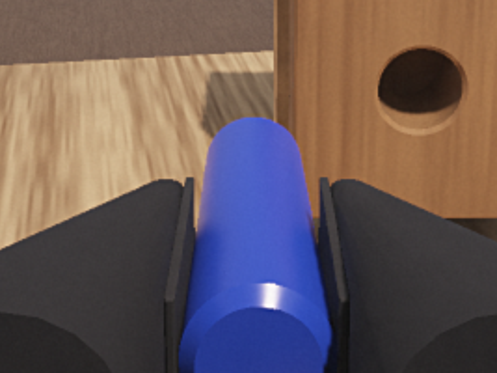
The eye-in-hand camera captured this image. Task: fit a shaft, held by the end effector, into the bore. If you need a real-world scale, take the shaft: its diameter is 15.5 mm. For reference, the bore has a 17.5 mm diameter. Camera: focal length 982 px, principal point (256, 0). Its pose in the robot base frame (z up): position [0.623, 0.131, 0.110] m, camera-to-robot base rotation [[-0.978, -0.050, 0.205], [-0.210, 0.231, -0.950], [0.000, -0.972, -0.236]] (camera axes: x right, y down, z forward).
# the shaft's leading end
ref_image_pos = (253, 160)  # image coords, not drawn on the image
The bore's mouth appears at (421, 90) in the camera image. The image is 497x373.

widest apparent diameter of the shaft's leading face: 74 px
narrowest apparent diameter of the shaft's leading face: 72 px
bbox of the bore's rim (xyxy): [378, 50, 463, 130]
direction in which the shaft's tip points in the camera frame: [-0.01, -0.12, 0.99]
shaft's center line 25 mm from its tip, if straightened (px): (252, 231)
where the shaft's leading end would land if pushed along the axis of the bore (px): (254, 82)
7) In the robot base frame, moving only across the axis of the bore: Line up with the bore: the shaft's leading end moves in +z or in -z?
-z
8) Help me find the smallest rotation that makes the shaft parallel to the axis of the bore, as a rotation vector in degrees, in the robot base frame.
[-6, -1, -1]
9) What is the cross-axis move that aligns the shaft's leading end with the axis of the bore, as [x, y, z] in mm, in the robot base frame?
[-33.4, -7.2, -1.8]
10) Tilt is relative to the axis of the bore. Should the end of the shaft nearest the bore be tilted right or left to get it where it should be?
right
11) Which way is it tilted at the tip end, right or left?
left
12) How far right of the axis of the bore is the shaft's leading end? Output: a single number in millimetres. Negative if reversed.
-32.6
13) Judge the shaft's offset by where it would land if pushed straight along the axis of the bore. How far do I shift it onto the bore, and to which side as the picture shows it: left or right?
32.6 mm to the right
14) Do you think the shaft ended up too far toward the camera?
Yes
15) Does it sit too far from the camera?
No.
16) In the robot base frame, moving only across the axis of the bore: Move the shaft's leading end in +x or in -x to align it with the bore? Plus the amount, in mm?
33.4 mm -x
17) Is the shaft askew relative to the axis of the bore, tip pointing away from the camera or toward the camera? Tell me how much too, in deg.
6° away
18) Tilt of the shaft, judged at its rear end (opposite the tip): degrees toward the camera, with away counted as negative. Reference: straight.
6°
